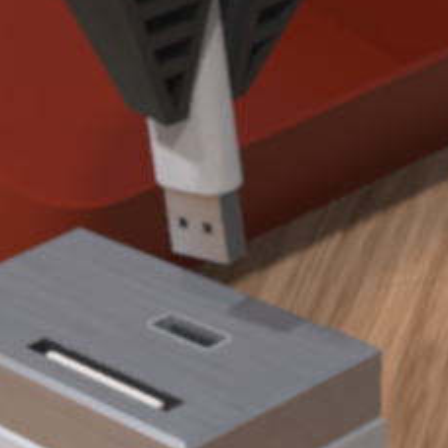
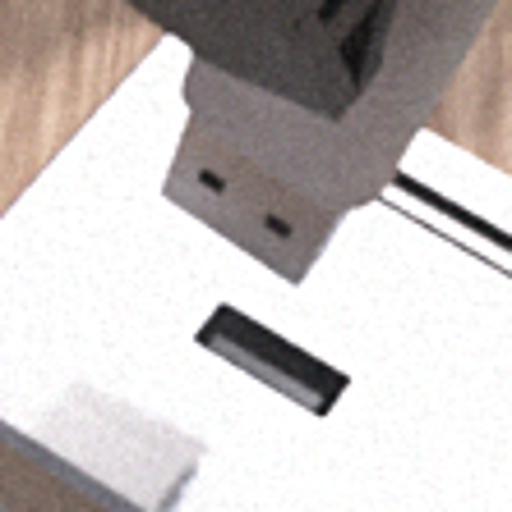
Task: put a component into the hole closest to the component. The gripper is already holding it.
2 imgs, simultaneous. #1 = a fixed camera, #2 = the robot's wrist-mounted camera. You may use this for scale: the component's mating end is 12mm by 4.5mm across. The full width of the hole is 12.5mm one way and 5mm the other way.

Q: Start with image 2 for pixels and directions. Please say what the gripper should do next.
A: Swing the component's back end 7° left, pivoting on its tip. Shift the component 4.3 mm right and 1.0 mm to the near side. Then guide it straight in.
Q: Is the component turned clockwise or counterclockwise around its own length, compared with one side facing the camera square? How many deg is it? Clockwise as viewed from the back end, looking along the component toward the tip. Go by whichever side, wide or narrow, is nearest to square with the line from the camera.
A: 12° clockwise
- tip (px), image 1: (209, 253)
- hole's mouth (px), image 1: (189, 331)
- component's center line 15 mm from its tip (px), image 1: (197, 166)
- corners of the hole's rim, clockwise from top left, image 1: (150, 324), (171, 314), (228, 338), (207, 348)
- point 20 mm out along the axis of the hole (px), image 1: (185, 222)
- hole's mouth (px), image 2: (272, 359)
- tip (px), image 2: (242, 223)
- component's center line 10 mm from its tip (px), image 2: (278, 147)
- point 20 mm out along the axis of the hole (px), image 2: (310, 214)
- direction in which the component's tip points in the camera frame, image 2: [-0.20, 0.41, 0.89]
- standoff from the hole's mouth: 15.5 mm
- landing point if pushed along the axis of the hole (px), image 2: (219, 335)
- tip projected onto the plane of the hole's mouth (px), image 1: (211, 338)
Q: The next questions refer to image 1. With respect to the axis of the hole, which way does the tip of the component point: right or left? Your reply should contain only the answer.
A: right
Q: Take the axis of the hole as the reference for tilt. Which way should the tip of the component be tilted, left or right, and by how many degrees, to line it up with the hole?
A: Left, 6 degrees
